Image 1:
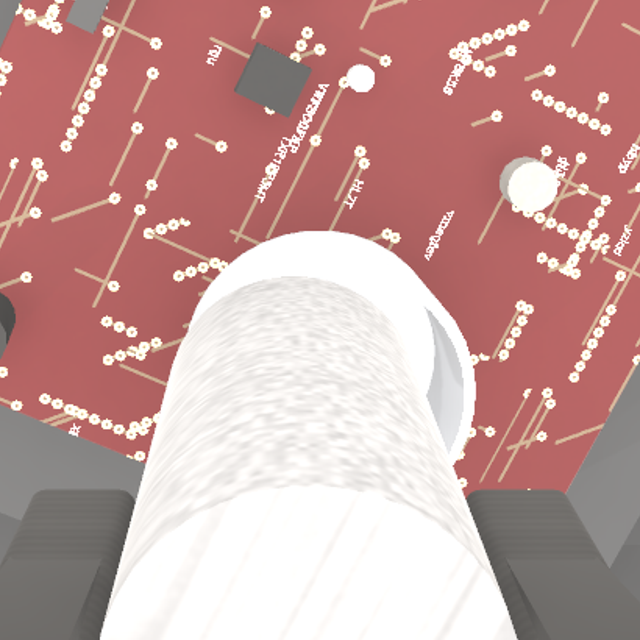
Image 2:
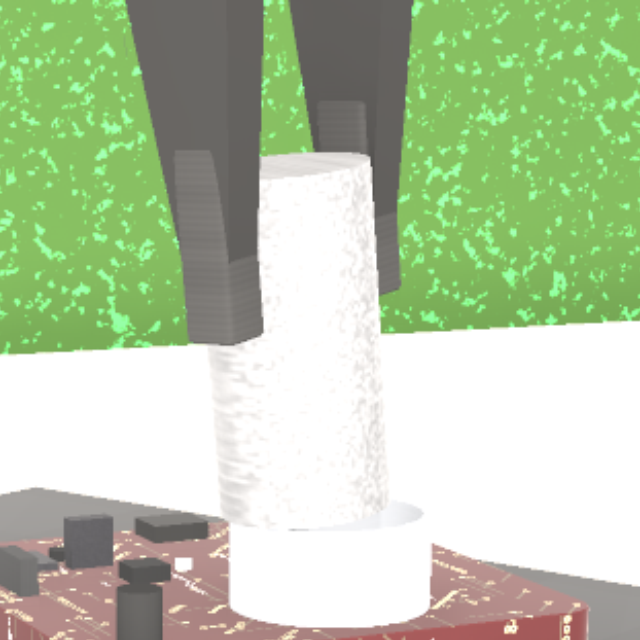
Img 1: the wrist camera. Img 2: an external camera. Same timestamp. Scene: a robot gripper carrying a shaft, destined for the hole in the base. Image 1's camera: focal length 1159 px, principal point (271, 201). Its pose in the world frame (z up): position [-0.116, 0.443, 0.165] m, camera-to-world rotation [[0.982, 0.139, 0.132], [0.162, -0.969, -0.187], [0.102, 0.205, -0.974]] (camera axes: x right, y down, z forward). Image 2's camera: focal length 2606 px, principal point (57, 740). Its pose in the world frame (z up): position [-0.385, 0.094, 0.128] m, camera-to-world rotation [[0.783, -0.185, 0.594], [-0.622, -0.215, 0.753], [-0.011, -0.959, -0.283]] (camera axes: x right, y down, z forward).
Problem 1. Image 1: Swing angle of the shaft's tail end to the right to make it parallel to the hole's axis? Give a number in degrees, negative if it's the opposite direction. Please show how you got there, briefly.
Tip at (293, 397)
30 mm back along its center line: (299, 516)
If it were straight, that would be at (334, 524)
The difference has a component of 29.9 px to the left
At about 11.58 px/mm, that's 29.9 / 11.58 = 2.6 mm
Its tail end leans asin(2.6 / 30) = 5° that way, so its tip points to the right
=> 5
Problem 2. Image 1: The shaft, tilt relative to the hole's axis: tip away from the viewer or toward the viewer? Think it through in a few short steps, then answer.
Tip at (293, 397)
30 mm back along its center line: (299, 516)
If it were straight, that would be at (334, 524)
The difference has a component of 19.3 px toward the viewer
At about 10.55 px/mm, that's 19.3 / 10.55 = 1.8 mm
Its tail end leans asin(1.8 / 30) = 3° that way, so its tip points away from the viewer
=> Away
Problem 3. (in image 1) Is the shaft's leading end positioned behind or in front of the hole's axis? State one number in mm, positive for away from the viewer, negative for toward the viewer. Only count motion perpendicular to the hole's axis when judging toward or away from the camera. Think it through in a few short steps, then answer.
Image 1: tip at (293, 397), hole at (334, 403)
Image 2: tip at (305, 505), hole at (330, 512)
Let g be the gap along the axis, d the offset away from image 1's camera, and s the offset to the right in image 1
s ≈ -4.1 mm
In image 1 it looks -2.4 mm out along the axis: 0.4 g + 0.92 d + 0.04 s = -2.4
In image 2 it looks 1.0 mm out along the axis: 0.98 g - 0.06 d + 0.19 s = 1.0
Solving: g = 1.6 mm, d = -3.1 mm
=> -3.1
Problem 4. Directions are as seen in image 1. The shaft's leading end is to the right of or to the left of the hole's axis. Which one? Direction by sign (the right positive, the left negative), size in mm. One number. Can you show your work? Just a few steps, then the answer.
Tip at (293, 397), hole at (334, 403)
Gap along the axis ≈ 1.6 mm
Pushed straight in, it lands at (291, 391)
Its miss has a component of 36.2 px to the left
Scale that way ≈ 8.81 px/mm
Offset = 36.2 / 8.81 = 4.1 mm
=> -4.1
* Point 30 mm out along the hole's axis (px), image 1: (386, 530)
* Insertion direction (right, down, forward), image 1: [-0.10, -0.20, 0.97]
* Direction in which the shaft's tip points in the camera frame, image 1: [0.00, -0.18, 0.98]
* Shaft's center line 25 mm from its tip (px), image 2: (294, 354)
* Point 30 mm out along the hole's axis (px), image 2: (334, 329)
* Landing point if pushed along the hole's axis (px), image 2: (304, 515)
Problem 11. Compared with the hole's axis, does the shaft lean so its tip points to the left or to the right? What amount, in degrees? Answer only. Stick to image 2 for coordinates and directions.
Right, 5°
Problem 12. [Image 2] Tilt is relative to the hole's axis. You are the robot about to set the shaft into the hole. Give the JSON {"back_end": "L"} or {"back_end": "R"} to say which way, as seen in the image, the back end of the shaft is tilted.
{"back_end": "L"}
